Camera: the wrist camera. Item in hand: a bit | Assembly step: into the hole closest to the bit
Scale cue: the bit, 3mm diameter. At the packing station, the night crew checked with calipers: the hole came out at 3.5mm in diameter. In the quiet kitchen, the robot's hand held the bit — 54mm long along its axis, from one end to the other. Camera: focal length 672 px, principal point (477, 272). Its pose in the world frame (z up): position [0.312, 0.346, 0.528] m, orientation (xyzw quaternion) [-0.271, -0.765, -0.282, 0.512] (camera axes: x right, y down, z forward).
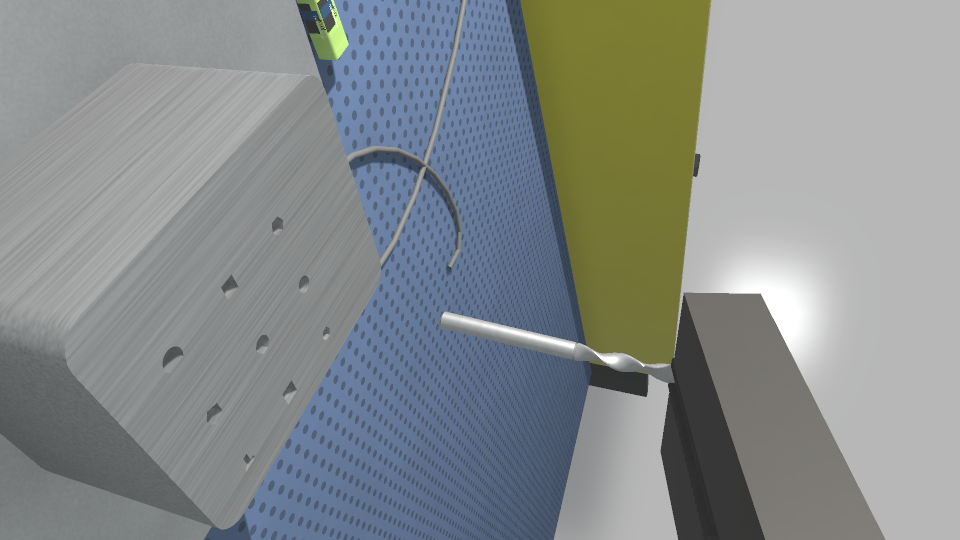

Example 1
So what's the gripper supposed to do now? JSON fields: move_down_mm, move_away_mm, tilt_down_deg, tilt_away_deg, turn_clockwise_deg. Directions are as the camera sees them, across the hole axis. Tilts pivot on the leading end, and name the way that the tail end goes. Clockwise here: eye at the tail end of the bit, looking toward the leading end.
{"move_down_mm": -1.7, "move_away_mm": 2.2, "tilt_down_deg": -3, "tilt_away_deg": -4, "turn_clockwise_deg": 0}
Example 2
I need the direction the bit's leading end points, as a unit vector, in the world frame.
[0.01, -0.09, -1.00]
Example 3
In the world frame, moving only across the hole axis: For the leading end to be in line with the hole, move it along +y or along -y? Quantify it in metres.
0.0007 m +y
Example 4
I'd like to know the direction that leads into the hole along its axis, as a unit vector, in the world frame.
[0.00, 0.00, -1.00]
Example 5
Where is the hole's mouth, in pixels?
(303, 284)
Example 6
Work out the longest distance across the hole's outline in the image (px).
18
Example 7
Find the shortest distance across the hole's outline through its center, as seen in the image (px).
10
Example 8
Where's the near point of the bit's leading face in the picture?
(439, 319)
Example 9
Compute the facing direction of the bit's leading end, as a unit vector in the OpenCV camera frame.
[-0.95, -0.21, 0.25]
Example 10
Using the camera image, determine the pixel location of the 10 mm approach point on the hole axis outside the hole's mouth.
(348, 292)
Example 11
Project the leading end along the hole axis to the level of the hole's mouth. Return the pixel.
(296, 291)
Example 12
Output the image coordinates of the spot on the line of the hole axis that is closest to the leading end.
(448, 311)
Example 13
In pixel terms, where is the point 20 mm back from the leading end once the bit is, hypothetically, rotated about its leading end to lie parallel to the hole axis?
(551, 340)
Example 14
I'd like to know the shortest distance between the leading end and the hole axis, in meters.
0.0027
